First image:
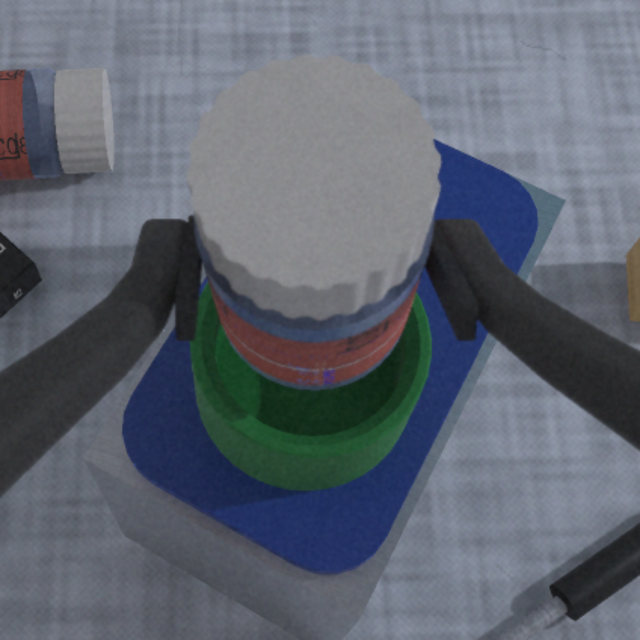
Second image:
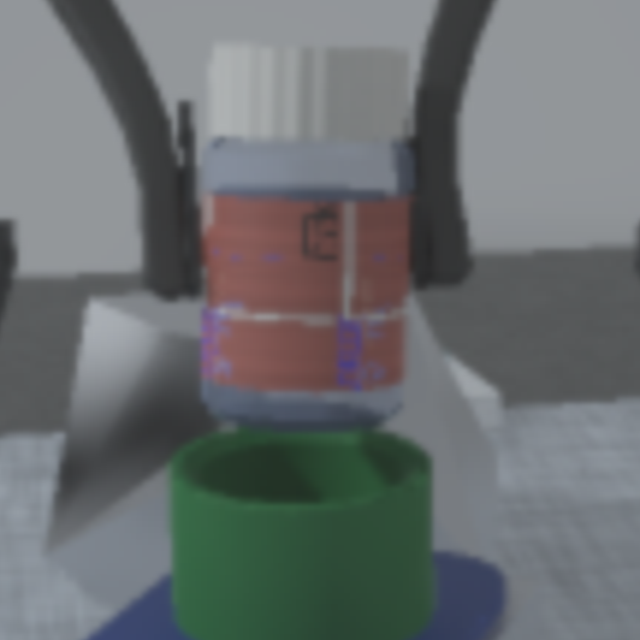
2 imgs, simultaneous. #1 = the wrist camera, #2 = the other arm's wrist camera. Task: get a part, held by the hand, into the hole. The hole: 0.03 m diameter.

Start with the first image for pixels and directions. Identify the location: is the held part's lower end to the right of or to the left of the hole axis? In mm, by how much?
left, 1 mm
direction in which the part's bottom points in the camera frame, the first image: [0.06, 0.32, 0.95]
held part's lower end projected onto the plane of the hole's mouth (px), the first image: (310, 318)
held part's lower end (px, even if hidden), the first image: (312, 299)
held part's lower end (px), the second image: (301, 415)
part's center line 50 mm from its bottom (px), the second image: (310, 52)
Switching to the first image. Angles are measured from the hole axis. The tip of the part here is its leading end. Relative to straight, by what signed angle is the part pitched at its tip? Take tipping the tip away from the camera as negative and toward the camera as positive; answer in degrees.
-7°
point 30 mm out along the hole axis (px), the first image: (323, 256)
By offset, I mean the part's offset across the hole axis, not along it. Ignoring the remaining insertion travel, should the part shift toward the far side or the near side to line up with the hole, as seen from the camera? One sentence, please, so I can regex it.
It should shift toward the near side.
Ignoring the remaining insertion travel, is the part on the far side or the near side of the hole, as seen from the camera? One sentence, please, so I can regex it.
It is on the far side.
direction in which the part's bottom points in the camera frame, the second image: [-0.02, 0.99, 0.11]
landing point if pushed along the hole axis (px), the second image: (302, 468)
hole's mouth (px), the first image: (310, 337)
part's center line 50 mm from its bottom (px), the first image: (313, 169)
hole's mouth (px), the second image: (299, 461)
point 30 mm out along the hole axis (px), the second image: (294, 254)
